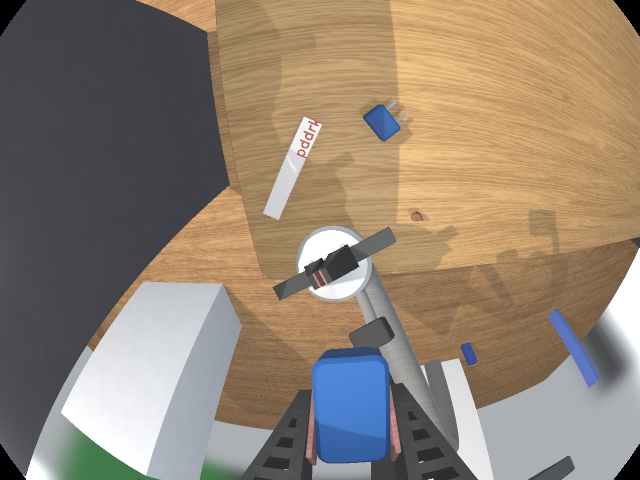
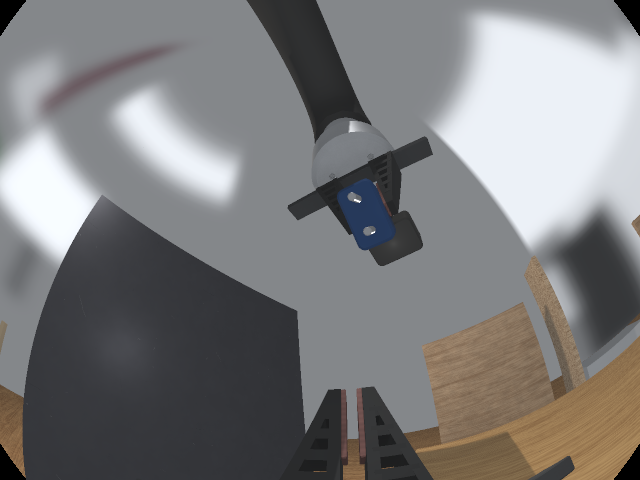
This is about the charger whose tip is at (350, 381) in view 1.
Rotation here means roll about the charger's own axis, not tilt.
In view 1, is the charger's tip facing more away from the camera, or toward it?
Away
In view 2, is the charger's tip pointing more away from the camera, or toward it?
Toward
